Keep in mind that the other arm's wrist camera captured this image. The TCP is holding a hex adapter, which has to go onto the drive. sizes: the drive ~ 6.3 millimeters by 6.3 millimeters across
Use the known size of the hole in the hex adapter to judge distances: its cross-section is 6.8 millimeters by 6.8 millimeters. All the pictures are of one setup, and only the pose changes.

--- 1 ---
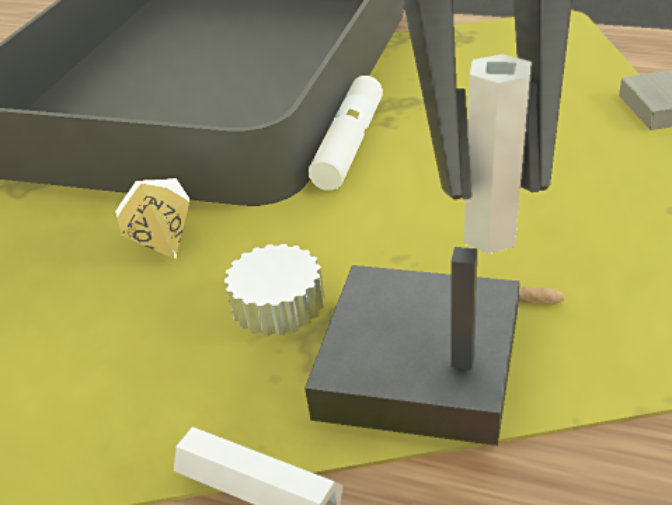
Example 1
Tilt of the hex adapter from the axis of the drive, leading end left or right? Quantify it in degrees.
left, 1°
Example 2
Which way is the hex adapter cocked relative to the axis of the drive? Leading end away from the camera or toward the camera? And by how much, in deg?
toward, 2°
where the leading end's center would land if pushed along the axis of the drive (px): [490, 243]

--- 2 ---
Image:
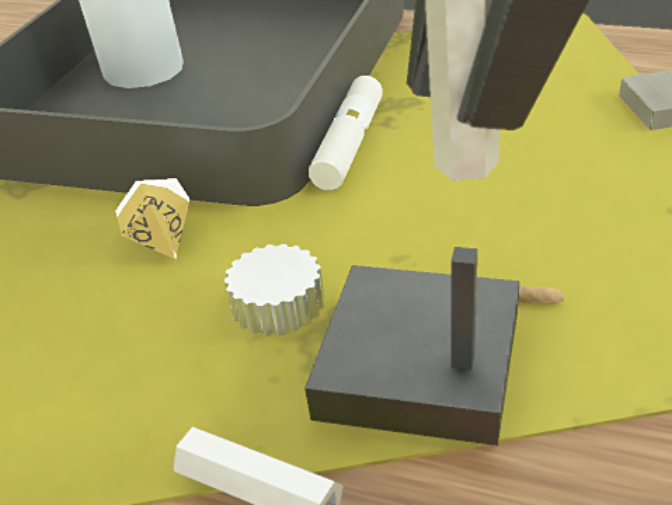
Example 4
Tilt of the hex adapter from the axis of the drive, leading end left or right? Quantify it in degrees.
right, 2°
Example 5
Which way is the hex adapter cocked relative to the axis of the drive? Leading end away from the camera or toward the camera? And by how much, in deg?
toward, 1°
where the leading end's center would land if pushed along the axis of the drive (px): [465, 258]
